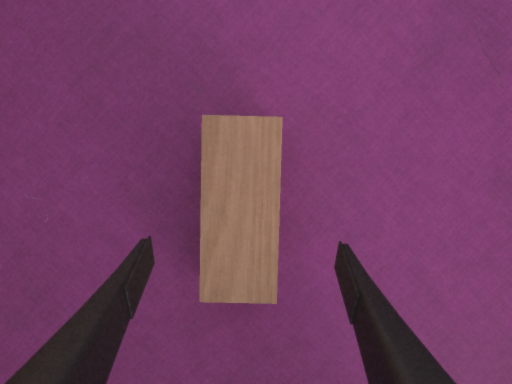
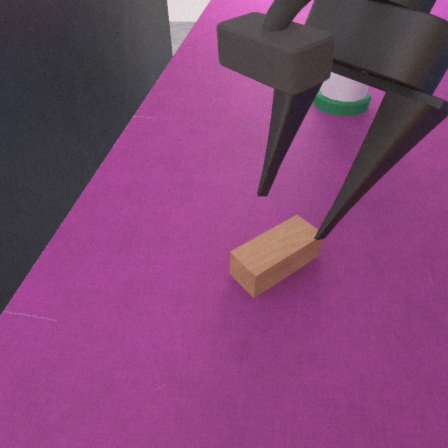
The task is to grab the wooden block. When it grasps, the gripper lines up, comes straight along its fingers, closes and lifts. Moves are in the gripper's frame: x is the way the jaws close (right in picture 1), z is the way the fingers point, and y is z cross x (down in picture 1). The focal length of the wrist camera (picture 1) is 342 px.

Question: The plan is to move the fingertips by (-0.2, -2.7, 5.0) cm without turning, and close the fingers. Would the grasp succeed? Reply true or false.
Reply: true

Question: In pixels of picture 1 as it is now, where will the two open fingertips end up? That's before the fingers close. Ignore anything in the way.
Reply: (171, 131) and (318, 135)

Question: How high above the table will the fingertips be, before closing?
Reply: 1.8 cm
